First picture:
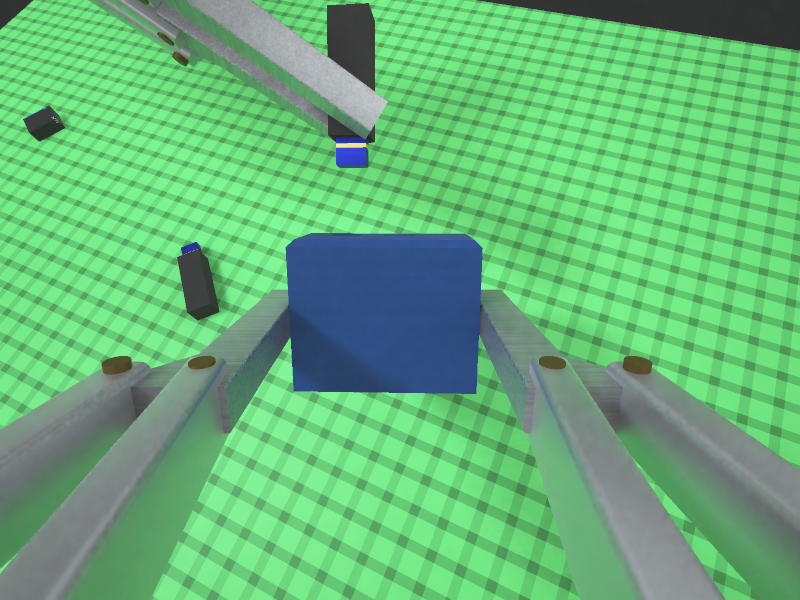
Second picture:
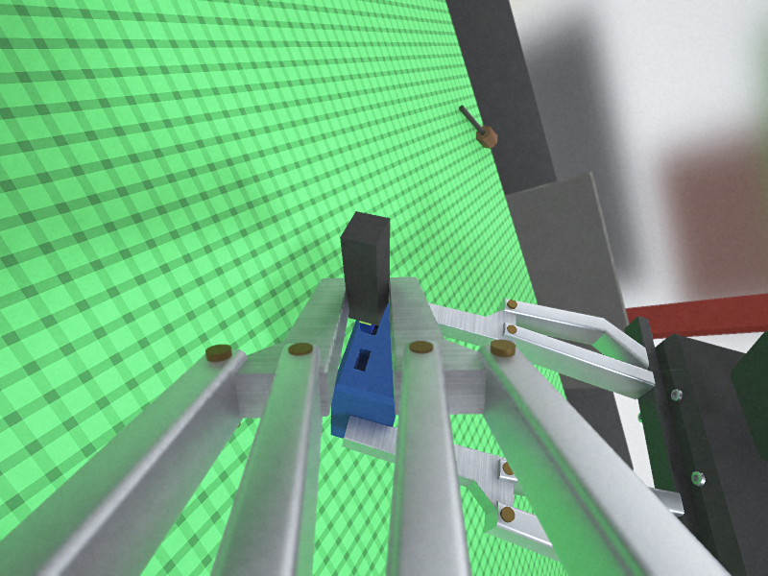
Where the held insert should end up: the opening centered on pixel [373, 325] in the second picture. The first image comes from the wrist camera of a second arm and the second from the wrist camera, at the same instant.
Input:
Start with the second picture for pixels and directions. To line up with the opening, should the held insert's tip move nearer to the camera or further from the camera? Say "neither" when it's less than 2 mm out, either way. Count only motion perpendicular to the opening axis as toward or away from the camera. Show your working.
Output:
The second picture: tip at [370, 323], opening at [373, 325]
The first picture: tip at [352, 166], opening at [398, 234]
Let g be the gap along the axis, d the offset away from the second picture's camera, and s the offset to the right in the second picture
s ≈ -1.2 mm
In the second picture it looks 0.5 mm out along the axis: 0.58 g + 0.81 d = 0.5
In the first picture it looks 19.1 mm out along the axis: 1.0 g + 0.01 d - 0.08 s = 19.1
Solving: g = 19.1 mm, d = -13.1 mm
Answer: further

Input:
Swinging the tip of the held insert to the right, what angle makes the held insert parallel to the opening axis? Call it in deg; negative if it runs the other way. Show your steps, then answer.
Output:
Tip at [370, 323]
30 mm back along its center line: [367, 257]
If it were straight, that would be at [378, 259]
The difference has a component of 11.5 px to the left
At about 3.62 px/mm, that's 11.5 / 3.62 = 3.2 mm
Its rear end leans asin(3.2 / 30) = 6° that way, so its tip points to the right
Answer: -6

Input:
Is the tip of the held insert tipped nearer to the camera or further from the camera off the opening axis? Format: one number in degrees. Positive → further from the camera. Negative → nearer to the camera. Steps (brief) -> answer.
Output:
Tip at [370, 323]
30 mm back along its center line: [367, 257]
If it were straight, that would be at [378, 259]
The difference has a component of 1.6 px further from the camera
At about 2.59 px/mm, that's 1.6 / 2.59 = 0.6 mm
Its rear end leans asin(0.6 / 30) = 1° that way, so its tip points nearer to the camera
Answer: -1

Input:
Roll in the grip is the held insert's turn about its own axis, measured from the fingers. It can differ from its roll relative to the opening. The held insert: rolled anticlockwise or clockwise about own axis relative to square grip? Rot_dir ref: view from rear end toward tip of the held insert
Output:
clockwise
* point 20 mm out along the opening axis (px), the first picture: [399, 163]
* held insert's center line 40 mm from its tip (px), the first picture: [351, 15]
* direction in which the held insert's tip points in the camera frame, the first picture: [-0.01, 0.99, 0.12]
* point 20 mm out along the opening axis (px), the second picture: [377, 291]
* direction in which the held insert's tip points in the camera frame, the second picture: [0.01, 0.67, 0.74]
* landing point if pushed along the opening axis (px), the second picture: [366, 354]
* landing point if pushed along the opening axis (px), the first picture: [353, 235]

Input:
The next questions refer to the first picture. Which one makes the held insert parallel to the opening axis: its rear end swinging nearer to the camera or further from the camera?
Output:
nearer
